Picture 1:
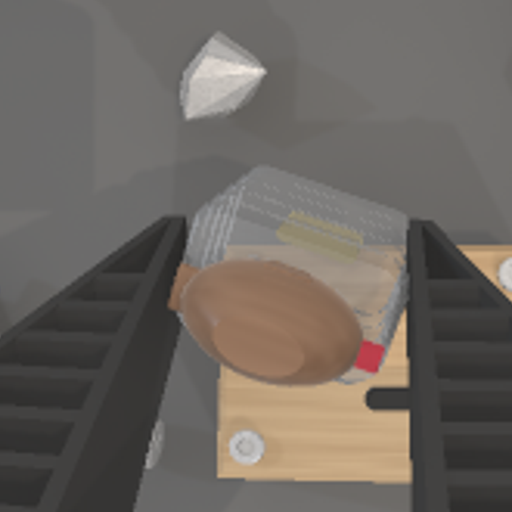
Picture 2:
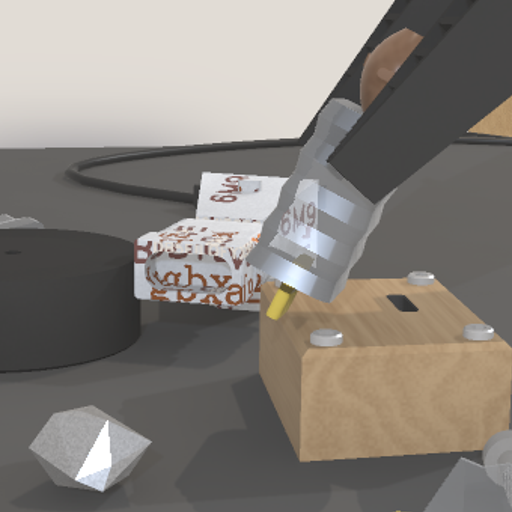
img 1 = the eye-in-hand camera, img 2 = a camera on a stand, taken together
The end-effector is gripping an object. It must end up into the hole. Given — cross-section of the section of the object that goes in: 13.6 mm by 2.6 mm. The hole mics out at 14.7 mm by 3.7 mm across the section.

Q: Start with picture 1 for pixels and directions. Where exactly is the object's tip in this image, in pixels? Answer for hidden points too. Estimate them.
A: [325, 229]
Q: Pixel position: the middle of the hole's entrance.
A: [410, 398]
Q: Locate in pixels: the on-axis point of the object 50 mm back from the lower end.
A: [274, 317]
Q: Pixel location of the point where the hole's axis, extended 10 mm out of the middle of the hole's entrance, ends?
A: [410, 395]
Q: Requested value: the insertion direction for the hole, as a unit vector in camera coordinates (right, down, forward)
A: [0.05, 0.24, 0.97]
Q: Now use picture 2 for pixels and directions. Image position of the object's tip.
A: [276, 312]
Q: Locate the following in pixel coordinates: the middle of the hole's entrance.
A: [402, 302]
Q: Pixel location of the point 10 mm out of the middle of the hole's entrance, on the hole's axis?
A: [403, 256]
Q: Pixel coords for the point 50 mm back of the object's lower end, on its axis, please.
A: [394, 85]
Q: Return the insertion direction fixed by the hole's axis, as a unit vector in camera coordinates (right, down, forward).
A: [-0.05, 0.98, 0.20]
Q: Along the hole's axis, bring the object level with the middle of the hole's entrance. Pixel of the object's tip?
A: [276, 325]
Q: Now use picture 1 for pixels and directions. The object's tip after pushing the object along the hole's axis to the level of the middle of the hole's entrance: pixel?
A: [326, 232]
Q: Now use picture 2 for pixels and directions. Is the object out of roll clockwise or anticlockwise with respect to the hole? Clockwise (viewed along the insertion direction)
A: Clockwise
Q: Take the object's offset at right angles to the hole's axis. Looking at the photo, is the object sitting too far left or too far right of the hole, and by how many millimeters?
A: Too far left, 25.3 mm
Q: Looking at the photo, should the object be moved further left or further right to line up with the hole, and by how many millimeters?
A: Further right, 25.3 mm
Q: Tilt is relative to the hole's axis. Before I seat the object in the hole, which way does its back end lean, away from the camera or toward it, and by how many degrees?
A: Away from the camera, by 2.7 degrees.
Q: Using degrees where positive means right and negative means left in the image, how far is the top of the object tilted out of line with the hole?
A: 25.6°
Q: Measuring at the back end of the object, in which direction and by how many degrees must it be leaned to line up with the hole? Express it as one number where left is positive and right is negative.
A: +25.6°
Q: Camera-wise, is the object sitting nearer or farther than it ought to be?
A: nearer
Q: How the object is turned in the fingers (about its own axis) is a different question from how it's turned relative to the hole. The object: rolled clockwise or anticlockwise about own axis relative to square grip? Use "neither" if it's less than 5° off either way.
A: Clockwise
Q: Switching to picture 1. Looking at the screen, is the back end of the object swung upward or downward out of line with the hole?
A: downward
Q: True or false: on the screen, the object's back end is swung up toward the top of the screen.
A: False
